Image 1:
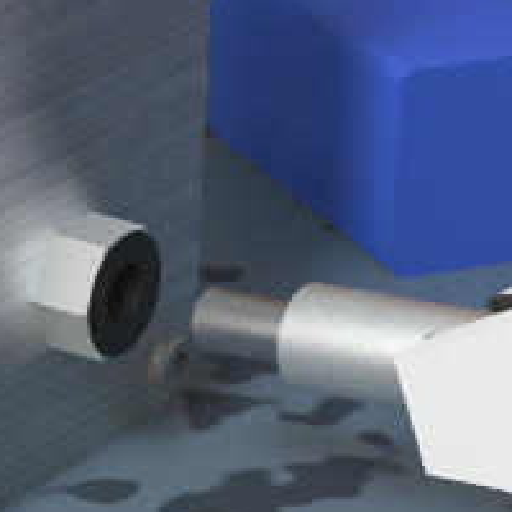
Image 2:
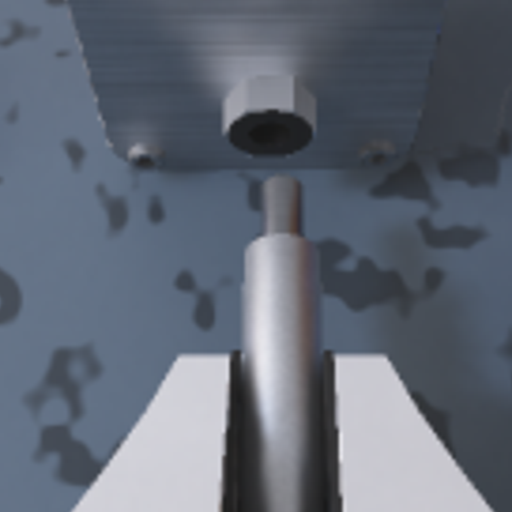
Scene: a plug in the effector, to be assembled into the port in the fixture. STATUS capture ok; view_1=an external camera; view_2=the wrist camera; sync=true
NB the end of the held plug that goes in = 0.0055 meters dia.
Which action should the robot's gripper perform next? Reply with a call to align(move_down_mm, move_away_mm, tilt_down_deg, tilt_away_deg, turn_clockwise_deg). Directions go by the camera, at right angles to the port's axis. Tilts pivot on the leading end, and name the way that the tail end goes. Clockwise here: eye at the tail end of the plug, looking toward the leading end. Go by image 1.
align(-0.1, -1.7, 5, 4, 0)
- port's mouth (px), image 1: [124, 294]
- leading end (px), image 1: [201, 317]
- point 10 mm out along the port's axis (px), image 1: [220, 321]
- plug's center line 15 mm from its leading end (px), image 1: [346, 343]
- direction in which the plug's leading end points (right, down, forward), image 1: [-0.78, -0.18, 0.59]
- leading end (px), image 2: [282, 183]
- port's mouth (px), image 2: [270, 134]
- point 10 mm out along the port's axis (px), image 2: [271, 199]
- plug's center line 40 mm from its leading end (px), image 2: [282, 484]
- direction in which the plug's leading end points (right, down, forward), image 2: [0.00, -0.81, 0.58]
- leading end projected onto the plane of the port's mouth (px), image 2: [281, 137]
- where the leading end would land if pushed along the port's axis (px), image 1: [133, 298]
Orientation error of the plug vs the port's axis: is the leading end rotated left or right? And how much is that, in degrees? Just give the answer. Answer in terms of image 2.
right, 1.0°
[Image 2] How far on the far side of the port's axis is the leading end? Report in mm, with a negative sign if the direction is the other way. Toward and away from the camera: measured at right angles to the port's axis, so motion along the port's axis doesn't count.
0.9
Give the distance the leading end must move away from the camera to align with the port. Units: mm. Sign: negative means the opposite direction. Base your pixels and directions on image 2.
-0.9
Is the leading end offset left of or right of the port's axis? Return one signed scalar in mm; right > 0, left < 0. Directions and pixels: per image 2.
1.5
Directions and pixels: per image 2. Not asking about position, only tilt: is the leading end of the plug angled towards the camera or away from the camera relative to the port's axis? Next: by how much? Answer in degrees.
away, 5.8°
